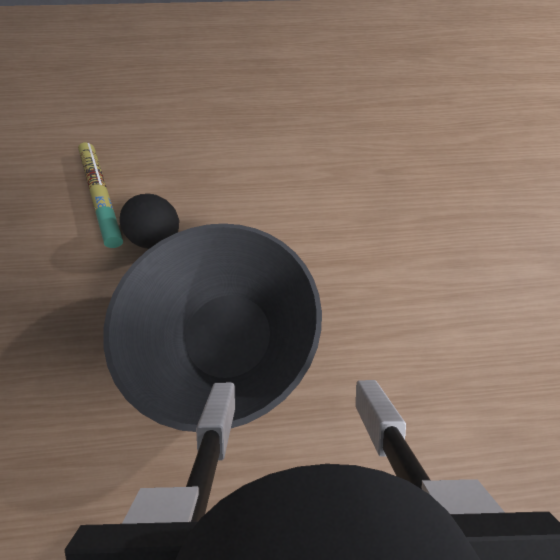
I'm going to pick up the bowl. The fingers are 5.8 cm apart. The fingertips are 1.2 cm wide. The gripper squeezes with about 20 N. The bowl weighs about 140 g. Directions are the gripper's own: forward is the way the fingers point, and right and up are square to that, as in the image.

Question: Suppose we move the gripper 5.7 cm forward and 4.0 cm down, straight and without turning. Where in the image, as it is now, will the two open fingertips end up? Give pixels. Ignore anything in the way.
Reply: (247, 402) and (329, 400)

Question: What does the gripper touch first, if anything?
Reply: The bowl

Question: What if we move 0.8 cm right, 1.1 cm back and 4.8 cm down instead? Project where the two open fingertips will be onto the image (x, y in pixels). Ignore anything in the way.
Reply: (252, 503) and (375, 499)

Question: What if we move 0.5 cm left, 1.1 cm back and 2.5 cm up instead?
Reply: (216, 356) and (352, 354)

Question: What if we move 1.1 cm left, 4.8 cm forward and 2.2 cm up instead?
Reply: (226, 321) and (318, 320)

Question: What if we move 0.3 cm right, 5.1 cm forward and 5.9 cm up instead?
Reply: (247, 262) and (339, 262)
